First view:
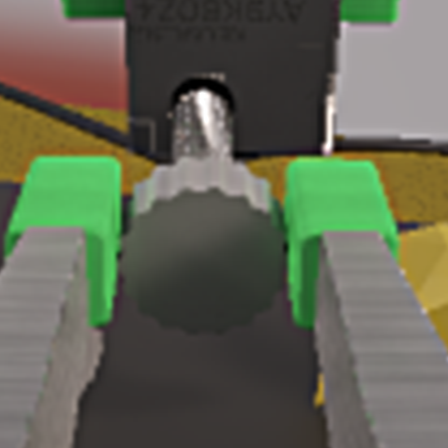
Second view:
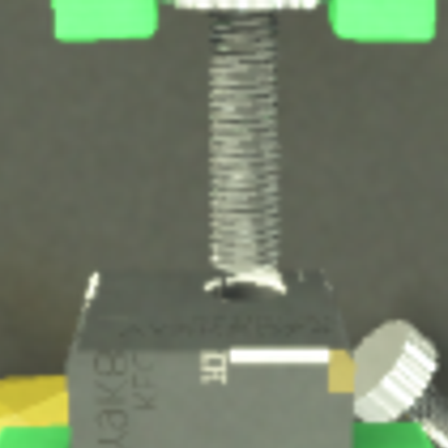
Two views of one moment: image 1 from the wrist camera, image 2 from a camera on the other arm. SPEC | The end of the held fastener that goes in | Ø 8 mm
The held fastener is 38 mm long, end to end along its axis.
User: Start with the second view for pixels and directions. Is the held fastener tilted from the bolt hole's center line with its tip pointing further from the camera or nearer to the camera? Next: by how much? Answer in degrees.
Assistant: 0°
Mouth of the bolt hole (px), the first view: [202, 107]
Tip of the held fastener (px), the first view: [201, 116]
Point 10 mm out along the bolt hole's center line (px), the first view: [201, 139]
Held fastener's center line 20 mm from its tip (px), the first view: [202, 186]
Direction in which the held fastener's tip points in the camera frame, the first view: [-0.04, -0.45, 0.89]
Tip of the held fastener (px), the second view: [245, 263]
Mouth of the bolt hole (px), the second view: [244, 288]
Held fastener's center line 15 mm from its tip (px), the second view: [244, 136]
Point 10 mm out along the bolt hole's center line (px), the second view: [245, 205]
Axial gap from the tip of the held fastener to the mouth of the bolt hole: 3.0 mm
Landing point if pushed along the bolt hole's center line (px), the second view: [245, 287]
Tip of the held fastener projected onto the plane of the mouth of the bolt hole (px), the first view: [201, 107]
